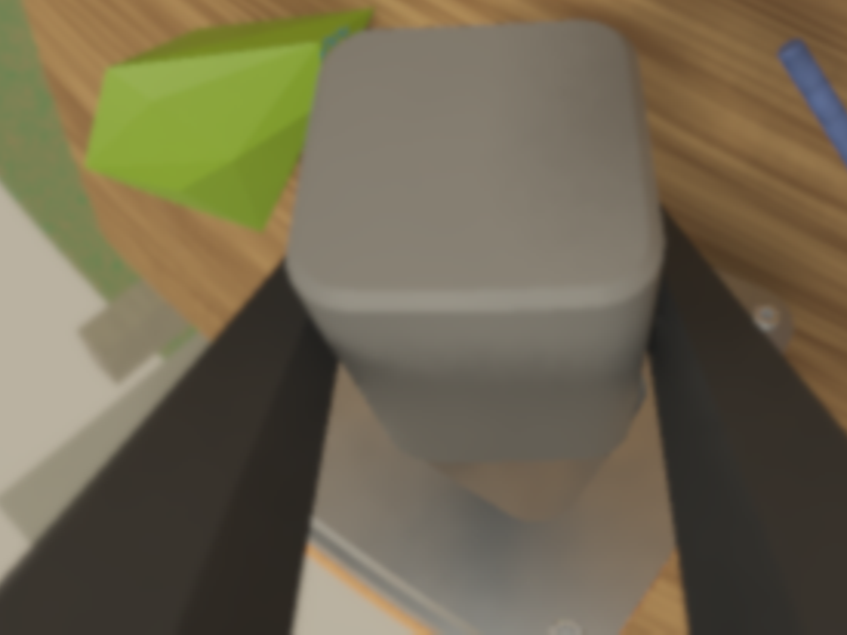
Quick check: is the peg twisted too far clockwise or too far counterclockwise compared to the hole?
counterclockwise

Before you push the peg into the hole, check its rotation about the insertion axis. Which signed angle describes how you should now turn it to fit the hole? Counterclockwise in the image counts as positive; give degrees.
-34°

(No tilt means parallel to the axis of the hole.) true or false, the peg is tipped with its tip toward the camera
false

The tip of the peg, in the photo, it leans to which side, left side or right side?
right

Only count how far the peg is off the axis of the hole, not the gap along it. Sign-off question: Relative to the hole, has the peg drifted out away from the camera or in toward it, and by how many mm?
In toward the camera, 4 mm

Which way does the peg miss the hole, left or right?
left

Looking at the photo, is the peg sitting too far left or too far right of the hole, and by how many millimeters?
Too far left, 1 mm

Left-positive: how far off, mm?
1 mm
